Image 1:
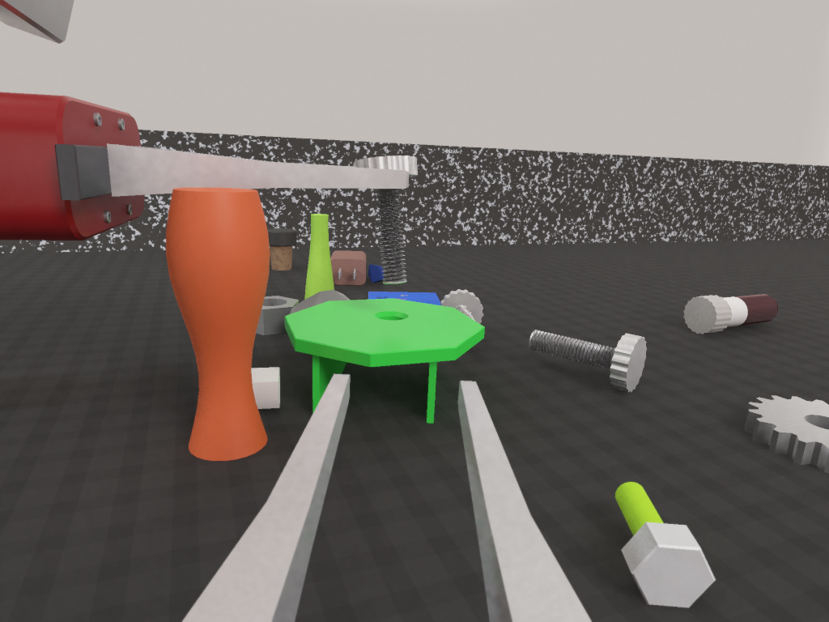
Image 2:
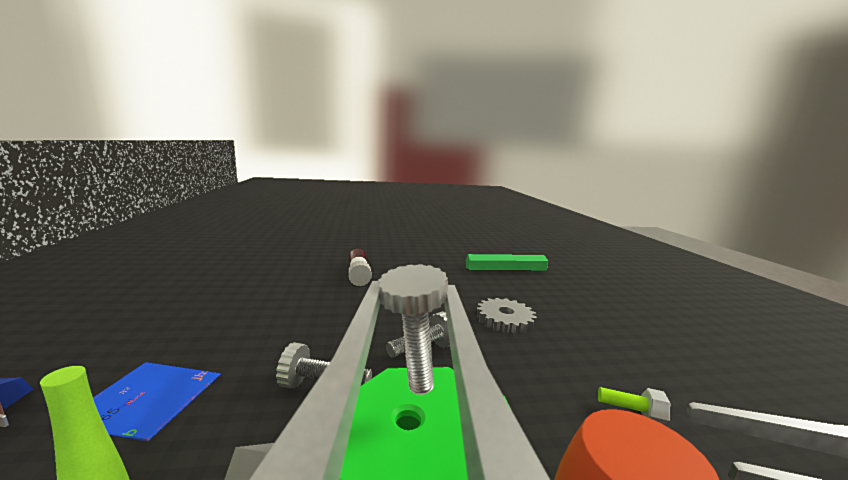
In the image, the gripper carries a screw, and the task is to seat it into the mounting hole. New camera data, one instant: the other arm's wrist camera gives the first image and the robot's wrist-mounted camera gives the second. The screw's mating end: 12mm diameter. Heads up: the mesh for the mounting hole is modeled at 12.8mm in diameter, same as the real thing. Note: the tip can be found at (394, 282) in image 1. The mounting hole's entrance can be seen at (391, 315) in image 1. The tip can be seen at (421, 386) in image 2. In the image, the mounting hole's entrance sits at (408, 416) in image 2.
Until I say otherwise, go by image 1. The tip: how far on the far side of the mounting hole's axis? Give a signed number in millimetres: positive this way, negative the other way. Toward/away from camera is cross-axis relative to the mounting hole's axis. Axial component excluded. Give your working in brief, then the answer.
Image 1: tip at (394, 282), mounting hole at (391, 315)
Image 2: tip at (421, 386), mounting hole at (408, 416)
Let g be the gap along the axis, d the offset away from image 1's camera, and s the offset to the right in image 1
s ≈ 1.2 mm
In image 1 it looks 15.7 mm out along the axis: 0.97 g + 0.26 d = 15.7
In image 2 it looks 5.2 mm across the axis (right is positive): -0.98 d + 0.18 s = 5.2
Solving: g = 17.5 mm, d = -5.1 mm
Final answer: -5.1
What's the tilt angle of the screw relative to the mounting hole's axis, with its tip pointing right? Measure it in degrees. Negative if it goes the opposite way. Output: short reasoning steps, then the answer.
Tip at (394, 282)
50 mm back along its center line: (386, 175)
If it were straight, that would be at (398, 174)
The difference has a component of 11.8 px left
At about 2.19 px/mm, that's 11.8 / 2.19 = 5.4 mm
Its tail end leans asin(5.4 / 50) = 6° that way, so its tip points right
Final answer: 6
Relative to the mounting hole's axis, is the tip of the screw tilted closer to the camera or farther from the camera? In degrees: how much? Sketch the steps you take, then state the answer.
If it were straight, the screw would be seen about 78° from end-on
It's seen about 84° from end-on
Its tail end leans 84 - 78 = 6° farther from the camera, so its tip points closer to the camera
Final answer: closer, 6°
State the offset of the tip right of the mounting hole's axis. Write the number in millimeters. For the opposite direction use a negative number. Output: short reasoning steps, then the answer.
Tip at (394, 282), mounting hole at (391, 315)
Gap along the axis ≈ 17.6 mm
Pushed straight in, it lands at (393, 318)
Its miss has a component of 2.5 px right
Scale that way ≈ 2.05 px/mm
Offset = 2.5 / 2.05 = 1.2 mm
Final answer: 1.2
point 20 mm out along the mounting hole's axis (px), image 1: (392, 275)
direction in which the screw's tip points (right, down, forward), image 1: [0.07, 0.98, 0.16]
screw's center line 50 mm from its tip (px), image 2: (413, 293)
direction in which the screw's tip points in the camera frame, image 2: [0.06, 0.93, 0.37]
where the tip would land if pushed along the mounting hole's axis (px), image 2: (419, 416)
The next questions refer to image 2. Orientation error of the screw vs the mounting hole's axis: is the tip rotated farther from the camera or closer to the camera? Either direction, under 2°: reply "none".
farther
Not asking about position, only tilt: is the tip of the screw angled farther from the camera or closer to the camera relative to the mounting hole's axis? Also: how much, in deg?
farther, 5°
